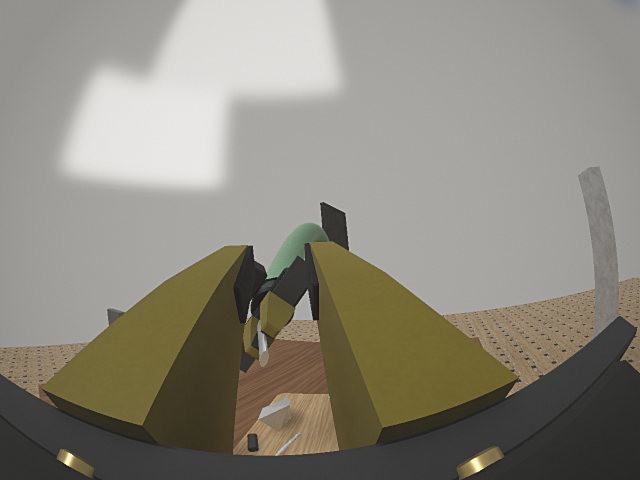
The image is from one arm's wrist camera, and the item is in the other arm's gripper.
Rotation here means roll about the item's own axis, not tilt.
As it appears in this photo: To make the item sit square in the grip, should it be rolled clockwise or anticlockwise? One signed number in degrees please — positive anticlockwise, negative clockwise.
-19

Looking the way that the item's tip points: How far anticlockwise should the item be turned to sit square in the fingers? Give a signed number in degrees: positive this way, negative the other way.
+19
